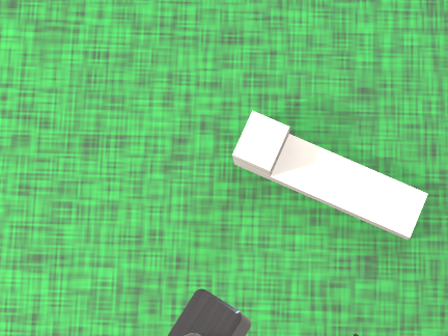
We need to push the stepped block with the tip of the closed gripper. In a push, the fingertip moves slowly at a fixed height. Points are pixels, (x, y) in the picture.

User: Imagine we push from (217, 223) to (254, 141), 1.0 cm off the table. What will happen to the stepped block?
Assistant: It slides, and turns clockwise by about 15° (seen from above).
